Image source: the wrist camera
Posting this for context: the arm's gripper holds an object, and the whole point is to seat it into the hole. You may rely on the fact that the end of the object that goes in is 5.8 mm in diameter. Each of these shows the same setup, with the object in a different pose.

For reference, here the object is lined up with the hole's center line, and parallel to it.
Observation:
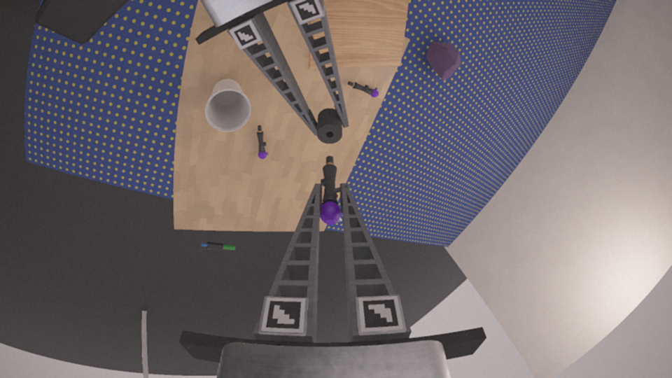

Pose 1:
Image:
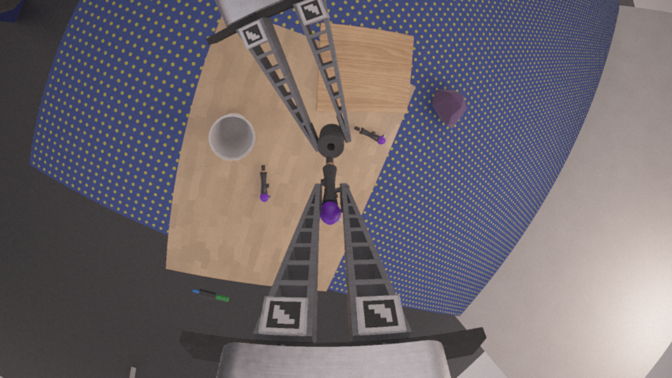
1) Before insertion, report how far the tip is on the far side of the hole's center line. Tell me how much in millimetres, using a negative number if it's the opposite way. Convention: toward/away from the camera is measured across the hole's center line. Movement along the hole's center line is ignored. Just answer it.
4
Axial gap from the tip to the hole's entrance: 11 mm

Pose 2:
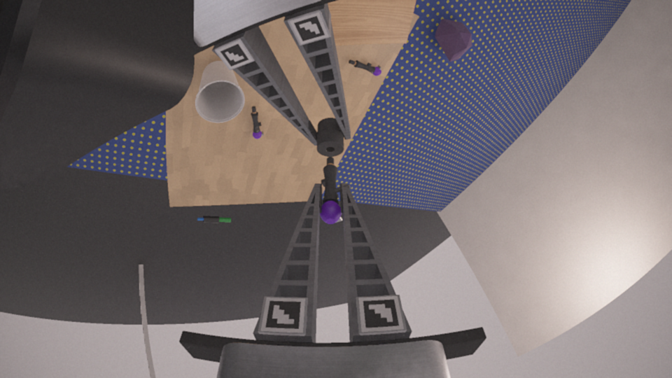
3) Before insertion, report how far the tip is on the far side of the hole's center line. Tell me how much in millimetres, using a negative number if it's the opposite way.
0
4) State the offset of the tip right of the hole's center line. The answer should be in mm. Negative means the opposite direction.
0
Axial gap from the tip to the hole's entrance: 9 mm

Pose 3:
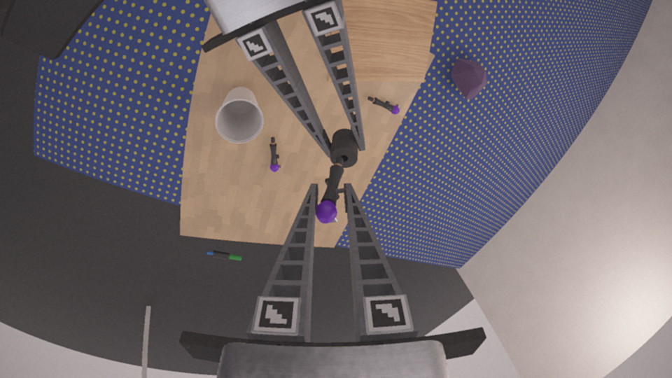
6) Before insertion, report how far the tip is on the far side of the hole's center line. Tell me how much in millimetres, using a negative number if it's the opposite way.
1
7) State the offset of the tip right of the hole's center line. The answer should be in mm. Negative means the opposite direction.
-3
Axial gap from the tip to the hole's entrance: 0 mm

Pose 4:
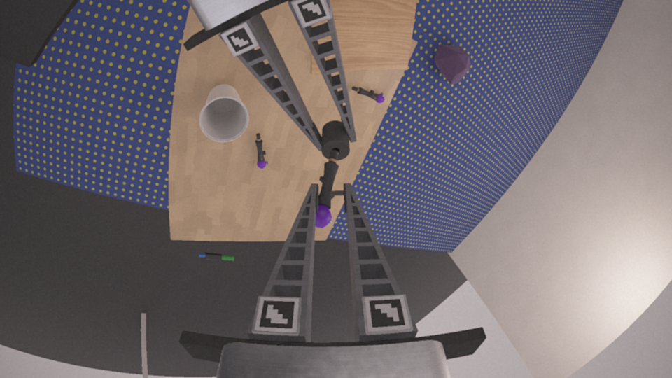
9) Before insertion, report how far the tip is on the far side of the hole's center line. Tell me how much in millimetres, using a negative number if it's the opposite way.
-1
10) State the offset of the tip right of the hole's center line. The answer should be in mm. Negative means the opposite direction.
-1
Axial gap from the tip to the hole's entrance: 2 mm
